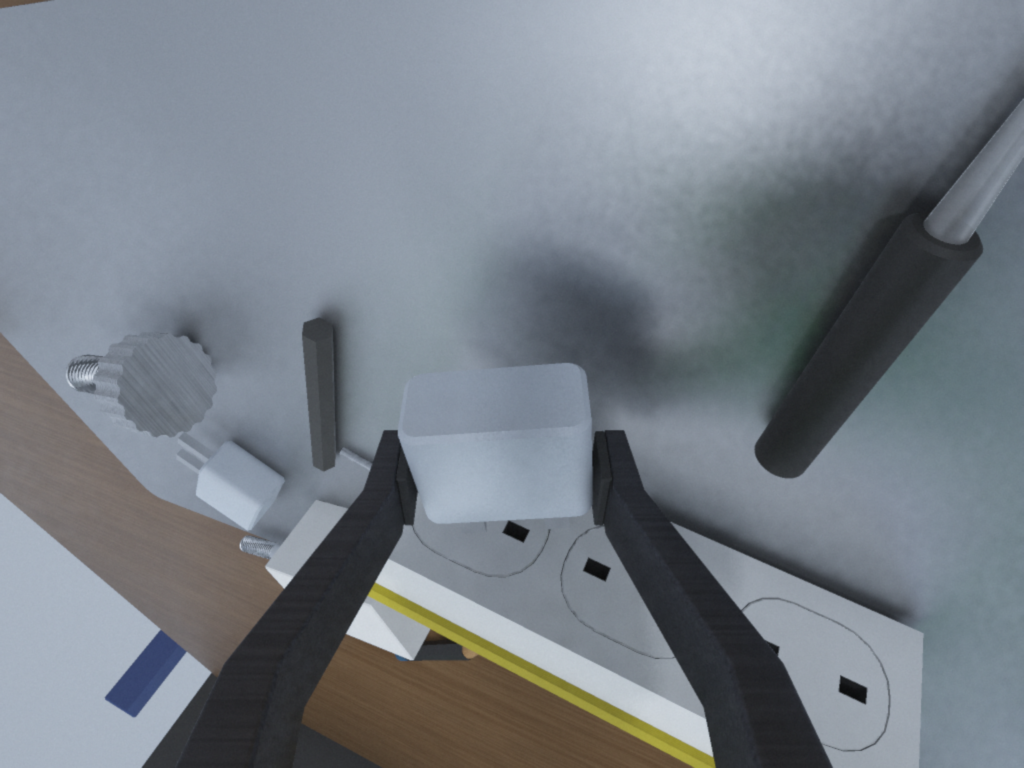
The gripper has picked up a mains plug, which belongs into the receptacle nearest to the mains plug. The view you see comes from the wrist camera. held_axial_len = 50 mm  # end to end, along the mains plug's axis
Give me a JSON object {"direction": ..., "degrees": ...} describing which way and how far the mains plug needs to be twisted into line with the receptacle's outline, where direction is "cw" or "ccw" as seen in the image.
{"direction": "cw", "degrees": 25}
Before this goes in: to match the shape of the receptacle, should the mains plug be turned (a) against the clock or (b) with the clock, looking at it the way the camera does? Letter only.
b
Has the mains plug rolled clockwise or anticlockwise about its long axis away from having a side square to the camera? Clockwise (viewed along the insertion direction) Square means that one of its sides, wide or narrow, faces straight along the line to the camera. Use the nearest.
clockwise
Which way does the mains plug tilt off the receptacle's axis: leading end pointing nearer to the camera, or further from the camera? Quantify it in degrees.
3 degrees nearer
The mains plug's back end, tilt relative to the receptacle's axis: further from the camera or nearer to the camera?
further
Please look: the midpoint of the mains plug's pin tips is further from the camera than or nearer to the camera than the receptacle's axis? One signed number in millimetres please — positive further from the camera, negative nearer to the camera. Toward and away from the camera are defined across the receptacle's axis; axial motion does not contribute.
-6.4
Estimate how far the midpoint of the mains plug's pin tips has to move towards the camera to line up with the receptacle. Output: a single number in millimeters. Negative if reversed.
-6.4
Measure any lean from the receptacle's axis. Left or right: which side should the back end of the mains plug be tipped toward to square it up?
Right
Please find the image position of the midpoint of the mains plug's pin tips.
(515, 524)
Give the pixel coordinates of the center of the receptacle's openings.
(481, 515)
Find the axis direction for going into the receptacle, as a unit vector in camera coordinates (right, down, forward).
[-0.08, 0.64, 0.76]
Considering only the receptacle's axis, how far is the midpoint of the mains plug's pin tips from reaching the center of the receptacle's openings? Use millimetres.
9.6 mm
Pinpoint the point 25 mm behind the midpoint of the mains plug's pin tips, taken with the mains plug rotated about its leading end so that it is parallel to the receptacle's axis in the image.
(525, 475)
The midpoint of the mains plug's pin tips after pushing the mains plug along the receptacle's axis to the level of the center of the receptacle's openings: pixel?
(512, 540)
